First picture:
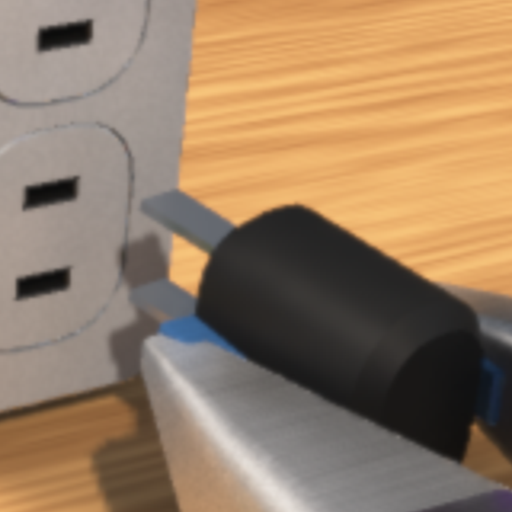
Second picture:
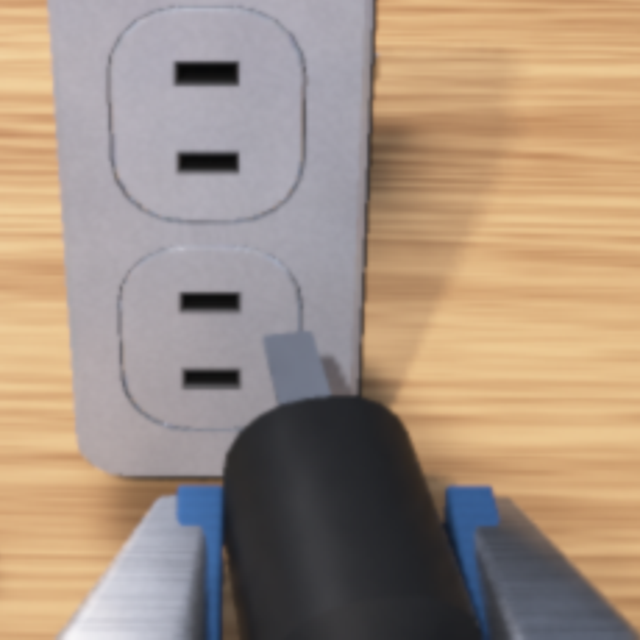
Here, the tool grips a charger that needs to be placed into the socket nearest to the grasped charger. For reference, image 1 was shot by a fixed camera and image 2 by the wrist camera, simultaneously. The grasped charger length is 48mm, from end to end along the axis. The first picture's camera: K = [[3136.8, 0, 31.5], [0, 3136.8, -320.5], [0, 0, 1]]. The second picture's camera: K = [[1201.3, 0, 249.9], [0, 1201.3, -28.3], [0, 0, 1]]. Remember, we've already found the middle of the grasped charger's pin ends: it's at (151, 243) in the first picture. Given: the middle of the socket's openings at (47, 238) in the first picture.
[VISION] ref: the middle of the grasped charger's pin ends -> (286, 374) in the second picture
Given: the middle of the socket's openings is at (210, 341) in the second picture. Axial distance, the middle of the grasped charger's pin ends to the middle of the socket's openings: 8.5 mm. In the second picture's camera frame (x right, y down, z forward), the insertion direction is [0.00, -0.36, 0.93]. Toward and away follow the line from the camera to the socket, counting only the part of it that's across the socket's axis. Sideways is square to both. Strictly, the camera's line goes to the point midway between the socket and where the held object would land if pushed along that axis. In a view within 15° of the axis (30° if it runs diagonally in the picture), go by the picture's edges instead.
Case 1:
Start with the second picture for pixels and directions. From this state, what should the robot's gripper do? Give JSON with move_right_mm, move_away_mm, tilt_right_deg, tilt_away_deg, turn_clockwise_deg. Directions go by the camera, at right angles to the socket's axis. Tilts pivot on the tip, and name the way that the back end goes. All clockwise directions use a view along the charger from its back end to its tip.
{"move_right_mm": -10.1, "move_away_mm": 1.4, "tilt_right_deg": -9, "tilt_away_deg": -2, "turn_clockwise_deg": 0}
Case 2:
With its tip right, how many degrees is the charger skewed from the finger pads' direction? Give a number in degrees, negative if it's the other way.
-9
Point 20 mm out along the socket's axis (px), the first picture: (132, 309)
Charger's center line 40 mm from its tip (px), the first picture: (377, 390)
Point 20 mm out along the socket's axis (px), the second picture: (205, 448)
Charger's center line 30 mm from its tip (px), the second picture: (336, 569)
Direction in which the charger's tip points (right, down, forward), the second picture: [-0.15, -0.39, 0.91]
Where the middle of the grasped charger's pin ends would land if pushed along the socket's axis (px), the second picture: (284, 333)
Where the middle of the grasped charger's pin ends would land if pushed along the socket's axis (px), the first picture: (115, 214)
